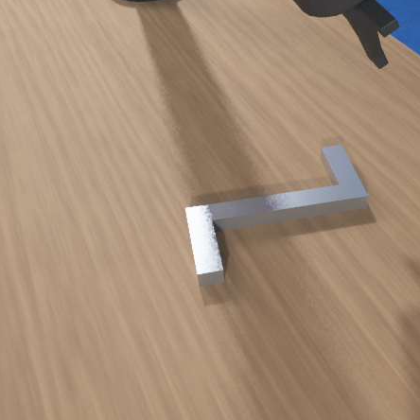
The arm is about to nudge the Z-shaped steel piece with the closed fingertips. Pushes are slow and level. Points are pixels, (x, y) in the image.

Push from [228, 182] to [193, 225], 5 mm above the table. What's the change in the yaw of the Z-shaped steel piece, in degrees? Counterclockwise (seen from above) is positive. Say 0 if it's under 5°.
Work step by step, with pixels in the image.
In the image, it goes mostly down.
The center of mass is at [277, 207].
The push's line passes left of the center of mass.
Pushing down, left of the center of mass, turns it counterclockwise.
Answer: 13
